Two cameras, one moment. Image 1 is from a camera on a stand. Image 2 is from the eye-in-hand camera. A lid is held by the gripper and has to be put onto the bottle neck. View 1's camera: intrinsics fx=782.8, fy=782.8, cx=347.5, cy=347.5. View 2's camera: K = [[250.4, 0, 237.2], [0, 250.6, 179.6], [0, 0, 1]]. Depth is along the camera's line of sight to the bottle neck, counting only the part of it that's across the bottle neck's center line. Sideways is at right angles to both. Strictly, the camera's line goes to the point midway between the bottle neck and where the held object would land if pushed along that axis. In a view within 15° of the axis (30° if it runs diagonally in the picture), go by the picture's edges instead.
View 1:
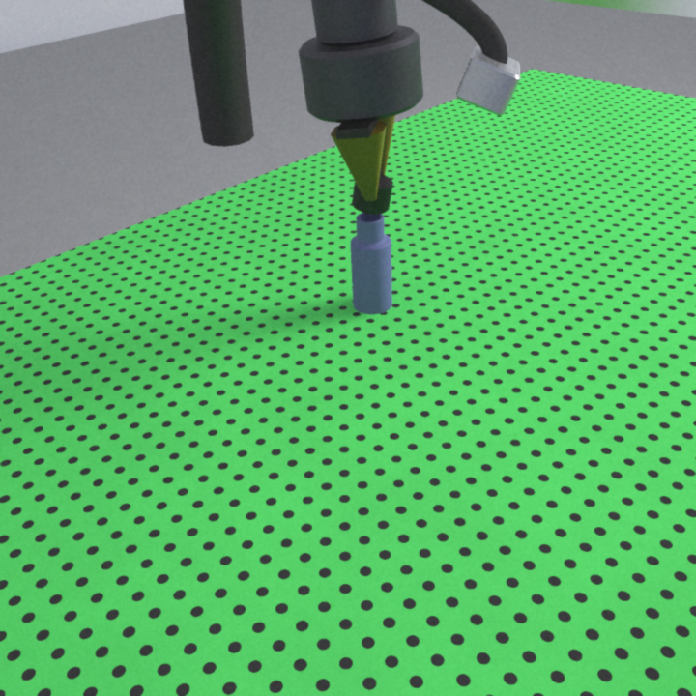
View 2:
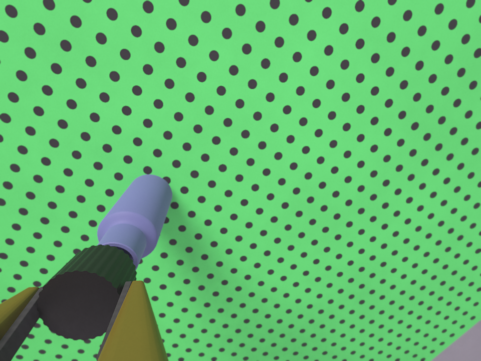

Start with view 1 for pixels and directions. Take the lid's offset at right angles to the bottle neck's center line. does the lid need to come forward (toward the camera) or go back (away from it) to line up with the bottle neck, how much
forward, 1.7 mm
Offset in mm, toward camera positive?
-1.7 mm
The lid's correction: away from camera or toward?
Toward the camera.
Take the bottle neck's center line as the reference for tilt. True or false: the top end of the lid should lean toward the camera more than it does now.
False
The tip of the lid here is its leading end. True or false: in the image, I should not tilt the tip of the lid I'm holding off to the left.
True
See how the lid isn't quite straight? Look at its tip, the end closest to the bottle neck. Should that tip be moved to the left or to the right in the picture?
Right
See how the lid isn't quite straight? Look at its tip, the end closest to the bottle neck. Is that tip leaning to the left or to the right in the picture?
Left
